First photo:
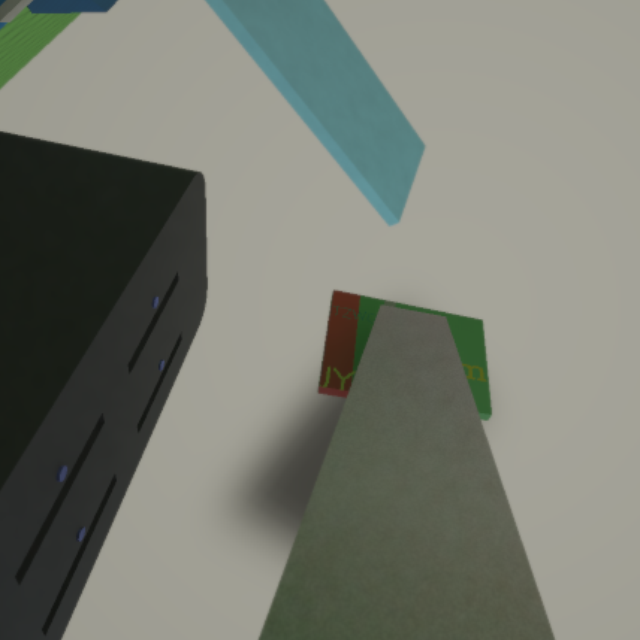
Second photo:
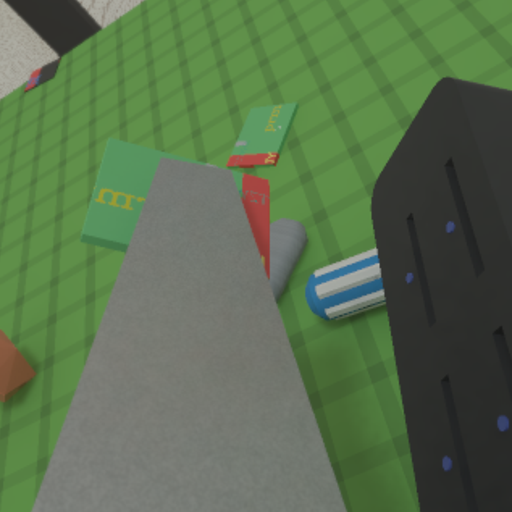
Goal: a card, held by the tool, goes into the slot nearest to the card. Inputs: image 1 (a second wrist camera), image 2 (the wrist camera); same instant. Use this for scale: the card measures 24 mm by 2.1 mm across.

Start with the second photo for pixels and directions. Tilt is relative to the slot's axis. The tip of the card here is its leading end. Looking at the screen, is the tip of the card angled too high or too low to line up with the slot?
Too low
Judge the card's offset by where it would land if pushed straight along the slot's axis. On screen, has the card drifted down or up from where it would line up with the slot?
Up
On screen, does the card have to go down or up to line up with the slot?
Down
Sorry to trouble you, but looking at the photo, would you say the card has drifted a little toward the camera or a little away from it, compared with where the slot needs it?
away
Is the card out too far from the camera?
Yes
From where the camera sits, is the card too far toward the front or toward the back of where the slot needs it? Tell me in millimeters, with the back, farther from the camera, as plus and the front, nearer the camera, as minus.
+1.5 mm
